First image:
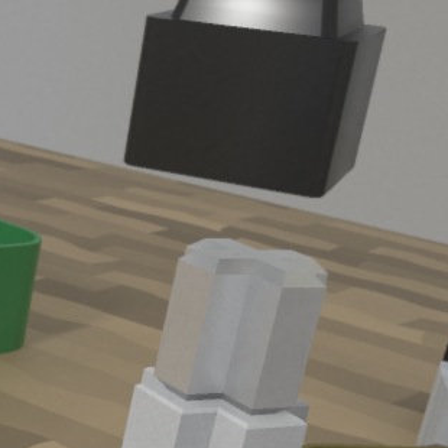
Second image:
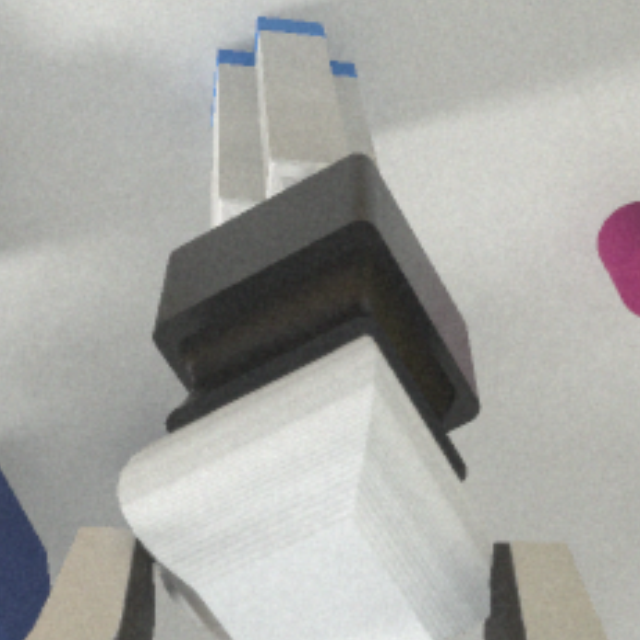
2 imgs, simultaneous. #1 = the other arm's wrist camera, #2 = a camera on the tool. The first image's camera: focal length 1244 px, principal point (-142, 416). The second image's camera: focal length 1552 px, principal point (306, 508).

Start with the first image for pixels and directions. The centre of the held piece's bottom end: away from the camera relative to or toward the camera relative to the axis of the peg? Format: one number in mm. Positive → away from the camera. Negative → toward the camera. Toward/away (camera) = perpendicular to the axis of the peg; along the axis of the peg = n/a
5.8
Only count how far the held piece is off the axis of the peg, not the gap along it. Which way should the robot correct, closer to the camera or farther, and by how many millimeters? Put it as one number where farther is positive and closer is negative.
-5.8 mm
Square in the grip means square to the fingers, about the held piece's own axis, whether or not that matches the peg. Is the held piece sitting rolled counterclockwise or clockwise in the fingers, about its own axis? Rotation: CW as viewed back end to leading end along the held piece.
Counterclockwise
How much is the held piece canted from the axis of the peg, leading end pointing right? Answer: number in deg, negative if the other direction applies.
2
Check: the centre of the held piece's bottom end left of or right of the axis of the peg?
Left
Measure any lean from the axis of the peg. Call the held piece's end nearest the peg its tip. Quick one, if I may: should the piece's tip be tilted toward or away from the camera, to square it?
Toward
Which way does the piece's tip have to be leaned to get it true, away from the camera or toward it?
Toward
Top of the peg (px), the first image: (256, 254)
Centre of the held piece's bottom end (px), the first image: (241, 165)
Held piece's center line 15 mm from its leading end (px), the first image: (259, 71)
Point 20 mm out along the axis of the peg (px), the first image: (286, 130)
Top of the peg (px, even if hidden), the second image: (308, 309)
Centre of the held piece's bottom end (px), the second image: (319, 295)
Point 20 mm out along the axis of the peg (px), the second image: (315, 371)
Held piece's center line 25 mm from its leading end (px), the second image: (318, 382)
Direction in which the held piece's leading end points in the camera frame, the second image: [0.01, -0.55, 0.84]
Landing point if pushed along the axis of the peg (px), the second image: (314, 258)
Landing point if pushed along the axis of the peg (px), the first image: (223, 241)
